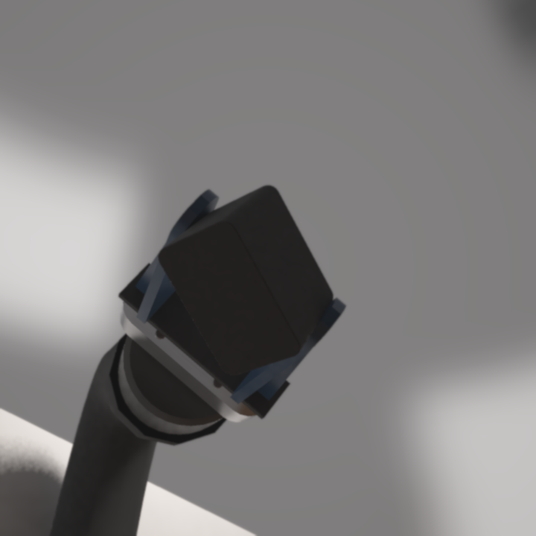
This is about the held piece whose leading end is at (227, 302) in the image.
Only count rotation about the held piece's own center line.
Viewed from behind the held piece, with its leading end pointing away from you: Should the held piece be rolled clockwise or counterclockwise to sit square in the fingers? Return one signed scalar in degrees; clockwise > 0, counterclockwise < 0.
24
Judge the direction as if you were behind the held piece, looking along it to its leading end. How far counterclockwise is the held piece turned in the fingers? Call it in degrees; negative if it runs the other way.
24
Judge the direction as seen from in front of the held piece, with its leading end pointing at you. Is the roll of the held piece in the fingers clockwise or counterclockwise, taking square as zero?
clockwise
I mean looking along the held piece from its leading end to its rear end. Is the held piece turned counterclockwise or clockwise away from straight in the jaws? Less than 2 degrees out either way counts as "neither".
clockwise
